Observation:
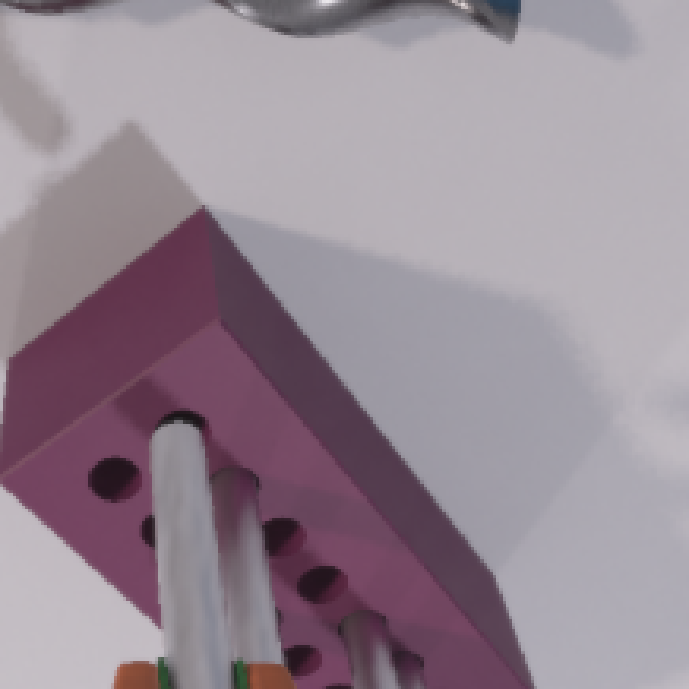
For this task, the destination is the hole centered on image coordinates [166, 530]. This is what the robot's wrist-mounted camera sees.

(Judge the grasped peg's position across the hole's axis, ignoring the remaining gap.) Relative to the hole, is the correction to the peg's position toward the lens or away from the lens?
Away from the lens
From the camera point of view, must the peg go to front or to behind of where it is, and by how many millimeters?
To behind, 20.9 mm
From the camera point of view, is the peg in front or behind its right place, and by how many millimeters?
In front, 20.9 mm
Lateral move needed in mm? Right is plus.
-1.6 mm
